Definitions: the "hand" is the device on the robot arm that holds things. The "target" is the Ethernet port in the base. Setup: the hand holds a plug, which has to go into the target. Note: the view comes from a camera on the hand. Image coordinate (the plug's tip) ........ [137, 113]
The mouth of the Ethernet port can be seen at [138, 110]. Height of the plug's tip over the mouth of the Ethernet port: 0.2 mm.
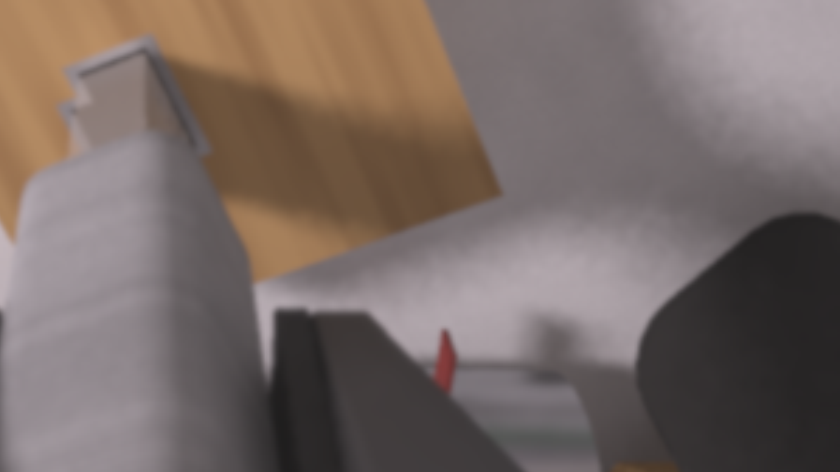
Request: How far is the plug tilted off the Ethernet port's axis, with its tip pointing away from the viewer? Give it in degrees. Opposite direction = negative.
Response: 0

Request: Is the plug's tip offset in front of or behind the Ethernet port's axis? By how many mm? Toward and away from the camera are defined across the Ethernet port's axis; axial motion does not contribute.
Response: 0.1 mm behind

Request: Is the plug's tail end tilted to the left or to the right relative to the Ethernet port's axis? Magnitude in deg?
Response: 0°
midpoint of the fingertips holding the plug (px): [137, 367]
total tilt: 0°
